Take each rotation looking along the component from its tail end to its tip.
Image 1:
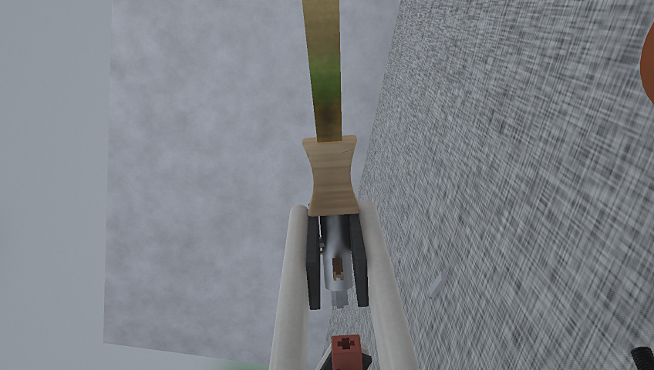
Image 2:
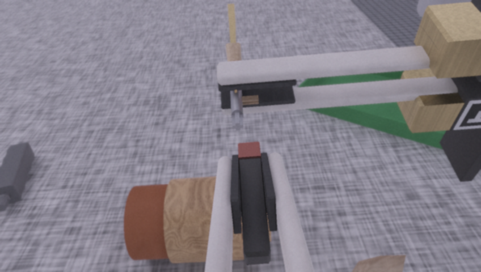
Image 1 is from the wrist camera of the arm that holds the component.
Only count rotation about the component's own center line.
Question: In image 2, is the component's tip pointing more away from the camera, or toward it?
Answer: Toward
